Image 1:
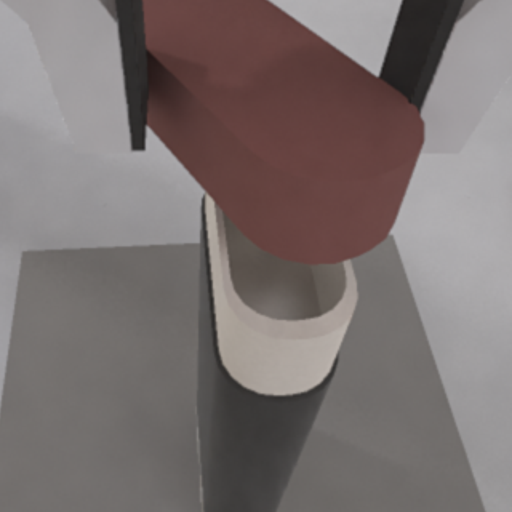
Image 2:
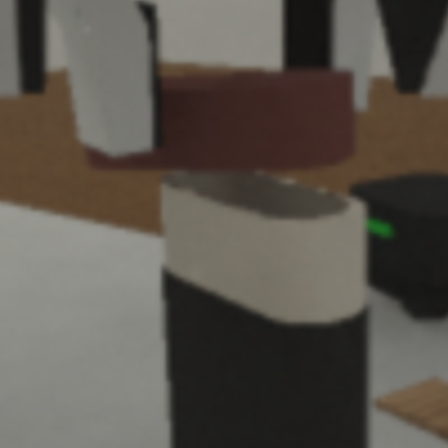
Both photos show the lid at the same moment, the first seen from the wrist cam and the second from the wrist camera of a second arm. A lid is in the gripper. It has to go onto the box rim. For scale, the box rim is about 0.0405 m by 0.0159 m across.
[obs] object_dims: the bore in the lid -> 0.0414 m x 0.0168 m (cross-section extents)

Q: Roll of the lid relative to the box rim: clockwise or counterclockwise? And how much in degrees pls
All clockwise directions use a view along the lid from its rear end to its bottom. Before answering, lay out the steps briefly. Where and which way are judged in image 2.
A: Across its bottom, its midline runs from (99, 159) to (350, 159)
Matched to the box rim, that would run from (142, 148) to (307, 173)
So it's rolled about 27° counterclockwise
Answer: counterclockwise, 27°
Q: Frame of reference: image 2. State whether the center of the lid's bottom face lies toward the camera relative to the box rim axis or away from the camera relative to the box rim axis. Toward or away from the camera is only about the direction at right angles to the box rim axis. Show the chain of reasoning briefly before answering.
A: Image 2: bottom at (216, 159), box rim at (255, 191)
Image 1: bottom at (250, 145), box rim at (274, 203)
Let g be the gap along the axis, d the offset away from image 2's camera, and s the offset to the right in image 2
s ≈ -6.0 mm
In image 2 it looks 5.4 mm out along the axis: 0.96 g + 0.26 d = 5.4
In image 1 it looks 7.1 mm out along the axis: 0.67 g + 0.7 d - 0.26 s = 7.1
Solving: g = 4.7 mm, d = 3.4 mm
Answer: away
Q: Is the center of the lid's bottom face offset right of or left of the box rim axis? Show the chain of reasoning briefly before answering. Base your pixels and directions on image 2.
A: Bottom at (216, 159), box rim at (255, 191)
Gap along the axis ≈ 4.7 mm
Pushed straight on, it lands at (217, 187)
Its miss has a component of 38.2 px left
Scale that way ≈ 6.41 px/mm
Offset = 38.2 / 6.41 = 6.0 mm
Answer: left
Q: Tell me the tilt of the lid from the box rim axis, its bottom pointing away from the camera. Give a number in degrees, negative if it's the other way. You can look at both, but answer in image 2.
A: -4
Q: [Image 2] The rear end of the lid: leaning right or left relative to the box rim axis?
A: left
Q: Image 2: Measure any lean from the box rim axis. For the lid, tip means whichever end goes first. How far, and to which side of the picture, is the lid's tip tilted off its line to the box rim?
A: 2° to the right
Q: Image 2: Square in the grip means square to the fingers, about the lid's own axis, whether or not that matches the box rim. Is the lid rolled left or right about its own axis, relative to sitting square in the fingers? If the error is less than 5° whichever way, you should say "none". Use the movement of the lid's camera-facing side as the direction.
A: right
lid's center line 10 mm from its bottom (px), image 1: (256, 79)
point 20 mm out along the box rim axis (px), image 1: (295, 78)
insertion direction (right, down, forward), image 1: [0.00, 0.61, 0.79]
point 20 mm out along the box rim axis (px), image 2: (252, 63)
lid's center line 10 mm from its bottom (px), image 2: (211, 96)
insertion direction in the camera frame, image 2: [0.08, 0.95, 0.31]
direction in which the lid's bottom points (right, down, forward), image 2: [0.10, 0.96, 0.24]
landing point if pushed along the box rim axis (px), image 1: (247, 170)
